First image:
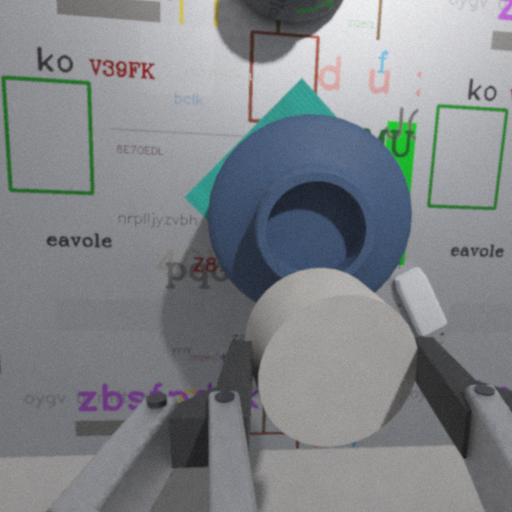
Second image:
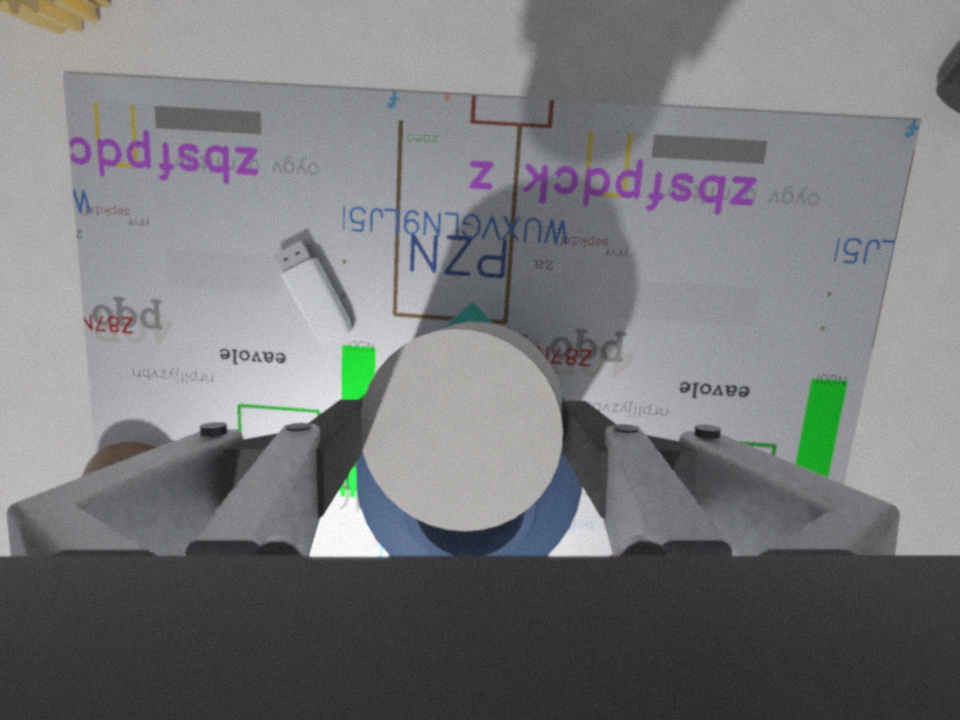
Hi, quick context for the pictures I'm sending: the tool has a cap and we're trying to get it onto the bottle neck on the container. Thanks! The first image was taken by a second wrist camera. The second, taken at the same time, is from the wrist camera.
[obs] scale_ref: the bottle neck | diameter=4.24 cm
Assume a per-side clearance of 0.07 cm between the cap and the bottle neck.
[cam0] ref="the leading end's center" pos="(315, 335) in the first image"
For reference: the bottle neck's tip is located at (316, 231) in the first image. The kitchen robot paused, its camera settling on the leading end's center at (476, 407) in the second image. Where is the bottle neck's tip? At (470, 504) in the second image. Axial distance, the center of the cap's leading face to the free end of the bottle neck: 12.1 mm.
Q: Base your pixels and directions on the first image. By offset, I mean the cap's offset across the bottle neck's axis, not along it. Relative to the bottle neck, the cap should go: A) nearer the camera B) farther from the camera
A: A
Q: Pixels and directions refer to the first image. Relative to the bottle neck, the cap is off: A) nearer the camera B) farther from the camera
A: B
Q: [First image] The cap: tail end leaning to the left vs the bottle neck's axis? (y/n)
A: no
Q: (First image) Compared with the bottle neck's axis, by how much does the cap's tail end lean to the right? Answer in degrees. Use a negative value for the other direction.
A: 9
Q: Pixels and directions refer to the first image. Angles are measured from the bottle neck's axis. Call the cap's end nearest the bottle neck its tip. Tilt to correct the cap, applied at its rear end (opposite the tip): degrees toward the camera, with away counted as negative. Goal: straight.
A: 4°
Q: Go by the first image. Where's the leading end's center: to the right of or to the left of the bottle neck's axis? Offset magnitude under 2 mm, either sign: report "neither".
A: left
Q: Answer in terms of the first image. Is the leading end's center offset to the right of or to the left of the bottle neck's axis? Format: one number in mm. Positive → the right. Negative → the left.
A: -12.0
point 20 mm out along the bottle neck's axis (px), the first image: (322, 243)
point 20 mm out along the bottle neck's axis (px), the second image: (471, 532)
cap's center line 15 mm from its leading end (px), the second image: (467, 419)
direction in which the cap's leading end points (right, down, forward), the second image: [0.14, -0.12, 0.98]
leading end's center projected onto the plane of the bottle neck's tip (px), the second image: (475, 398)
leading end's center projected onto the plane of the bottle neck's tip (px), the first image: (311, 323)
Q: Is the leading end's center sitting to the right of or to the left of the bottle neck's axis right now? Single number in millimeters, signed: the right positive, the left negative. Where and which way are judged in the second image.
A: 3.1
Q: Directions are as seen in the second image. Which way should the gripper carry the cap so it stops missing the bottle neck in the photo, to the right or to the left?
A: It should carry it to the left.
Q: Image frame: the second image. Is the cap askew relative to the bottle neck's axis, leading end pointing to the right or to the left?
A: right
